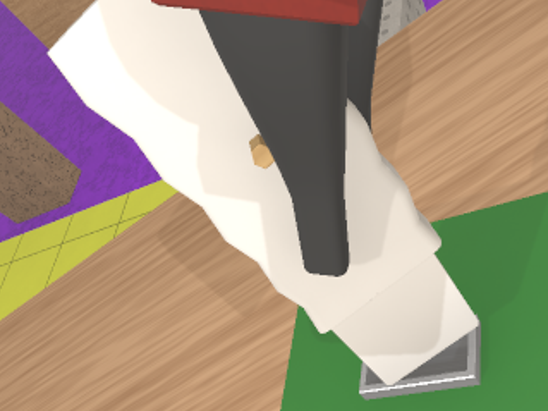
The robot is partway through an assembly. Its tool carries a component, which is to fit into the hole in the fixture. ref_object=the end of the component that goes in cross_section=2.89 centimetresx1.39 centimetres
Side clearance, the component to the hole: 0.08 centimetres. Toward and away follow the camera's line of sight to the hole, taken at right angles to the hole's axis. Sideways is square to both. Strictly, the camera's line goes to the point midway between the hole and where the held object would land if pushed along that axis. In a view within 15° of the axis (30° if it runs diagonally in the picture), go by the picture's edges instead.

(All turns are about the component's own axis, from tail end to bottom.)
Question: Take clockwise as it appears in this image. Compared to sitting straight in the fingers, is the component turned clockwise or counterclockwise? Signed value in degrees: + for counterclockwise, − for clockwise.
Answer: +27.3
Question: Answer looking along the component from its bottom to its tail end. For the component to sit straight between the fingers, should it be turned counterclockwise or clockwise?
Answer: Counterclockwise
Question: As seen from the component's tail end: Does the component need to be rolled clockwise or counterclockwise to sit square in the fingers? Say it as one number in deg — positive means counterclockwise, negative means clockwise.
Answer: -27.3
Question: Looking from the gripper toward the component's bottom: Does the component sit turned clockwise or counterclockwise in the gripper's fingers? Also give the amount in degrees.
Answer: Counterclockwise, 27.3°
